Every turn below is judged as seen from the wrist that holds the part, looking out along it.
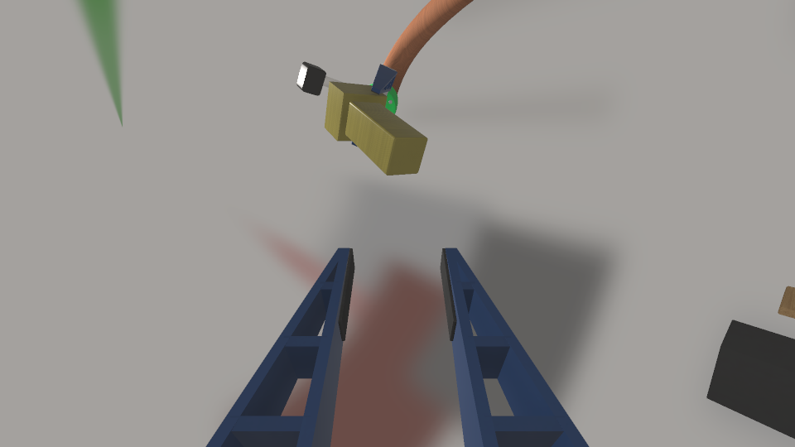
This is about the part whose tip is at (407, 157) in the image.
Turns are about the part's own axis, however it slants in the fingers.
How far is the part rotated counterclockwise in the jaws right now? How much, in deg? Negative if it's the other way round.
-12
